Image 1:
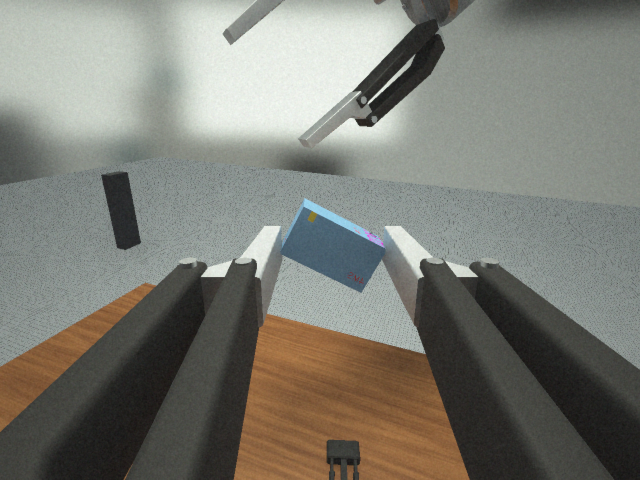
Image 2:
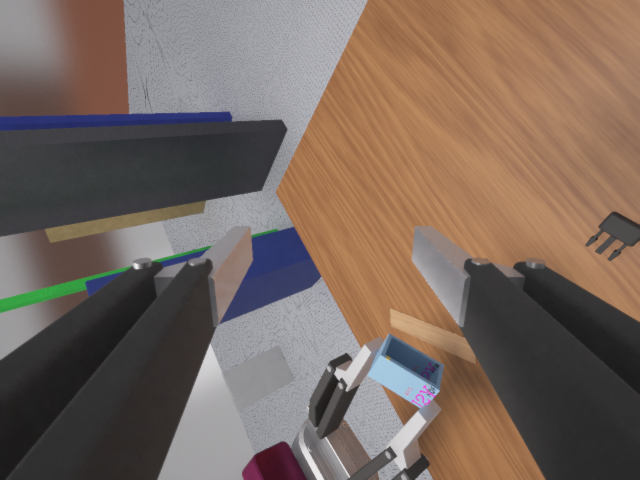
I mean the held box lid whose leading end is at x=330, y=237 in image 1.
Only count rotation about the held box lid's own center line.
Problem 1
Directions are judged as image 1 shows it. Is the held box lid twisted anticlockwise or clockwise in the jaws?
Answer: Clockwise

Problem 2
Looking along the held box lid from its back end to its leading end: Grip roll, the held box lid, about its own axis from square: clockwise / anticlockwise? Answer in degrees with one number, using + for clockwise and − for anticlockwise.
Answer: 27.8

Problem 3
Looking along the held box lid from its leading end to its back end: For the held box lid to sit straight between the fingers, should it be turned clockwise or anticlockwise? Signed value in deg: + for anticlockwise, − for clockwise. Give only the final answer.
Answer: -27.8

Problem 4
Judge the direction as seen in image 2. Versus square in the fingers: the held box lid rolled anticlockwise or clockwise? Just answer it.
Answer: Anticlockwise
